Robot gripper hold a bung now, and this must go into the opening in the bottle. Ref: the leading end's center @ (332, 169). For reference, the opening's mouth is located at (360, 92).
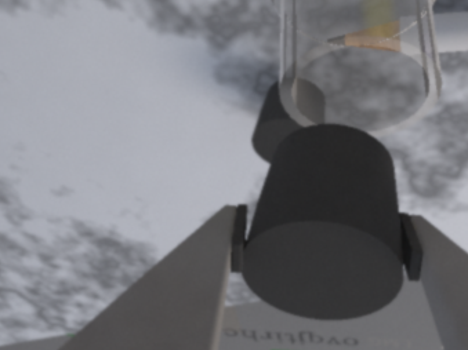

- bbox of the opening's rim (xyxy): [292, 45, 429, 132]
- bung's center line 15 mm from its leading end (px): (327, 220)
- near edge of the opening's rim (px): (359, 45)
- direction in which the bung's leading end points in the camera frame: [0.10, -0.72, 0.69]
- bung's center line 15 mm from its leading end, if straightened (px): (334, 229)
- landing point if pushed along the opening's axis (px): (331, 116)

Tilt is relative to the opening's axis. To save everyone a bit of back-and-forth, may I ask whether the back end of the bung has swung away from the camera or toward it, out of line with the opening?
Toward

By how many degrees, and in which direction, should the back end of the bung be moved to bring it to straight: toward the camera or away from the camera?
13°, away from the camera

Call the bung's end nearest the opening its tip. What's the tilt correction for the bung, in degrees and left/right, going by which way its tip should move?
5° left

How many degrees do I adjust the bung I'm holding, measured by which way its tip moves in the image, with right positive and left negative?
-5°

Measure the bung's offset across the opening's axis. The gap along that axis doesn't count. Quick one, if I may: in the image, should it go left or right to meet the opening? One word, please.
right

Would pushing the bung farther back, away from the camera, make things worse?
Yes

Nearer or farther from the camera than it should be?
farther
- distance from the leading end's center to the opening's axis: 10.9 mm
